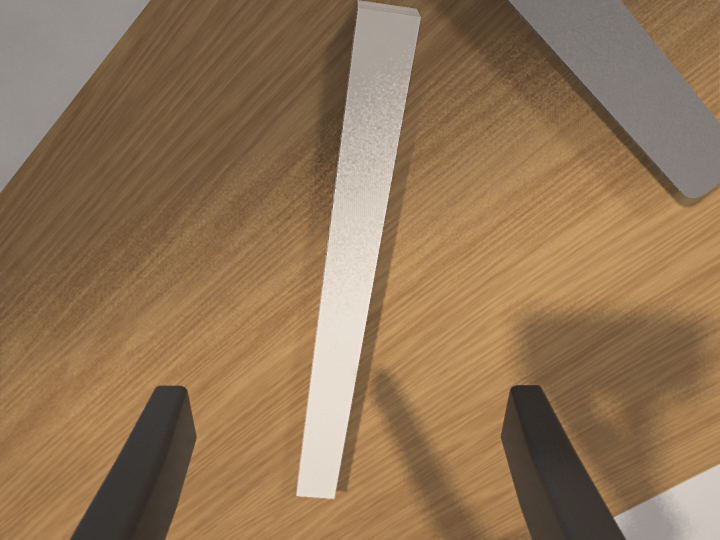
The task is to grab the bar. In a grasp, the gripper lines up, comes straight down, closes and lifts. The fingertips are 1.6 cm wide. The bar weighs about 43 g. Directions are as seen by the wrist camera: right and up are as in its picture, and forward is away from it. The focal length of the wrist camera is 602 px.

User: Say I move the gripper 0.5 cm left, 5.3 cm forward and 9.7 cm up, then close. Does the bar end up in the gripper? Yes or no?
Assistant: Yes

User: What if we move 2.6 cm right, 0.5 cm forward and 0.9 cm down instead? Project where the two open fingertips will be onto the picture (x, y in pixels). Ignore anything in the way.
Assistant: (323, 453) and (621, 452)

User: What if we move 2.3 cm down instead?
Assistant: (192, 532) and (505, 530)

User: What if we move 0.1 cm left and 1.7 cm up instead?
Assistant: (186, 326) and (499, 326)

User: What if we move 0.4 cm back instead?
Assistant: (187, 419) and (509, 418)

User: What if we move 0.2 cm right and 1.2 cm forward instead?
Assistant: (217, 401) and (501, 400)

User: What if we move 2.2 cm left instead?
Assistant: (81, 414) and (395, 413)

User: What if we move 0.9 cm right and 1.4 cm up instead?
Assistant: (239, 344) and (551, 344)

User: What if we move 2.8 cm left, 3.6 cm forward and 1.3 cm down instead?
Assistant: (121, 432) and (362, 432)
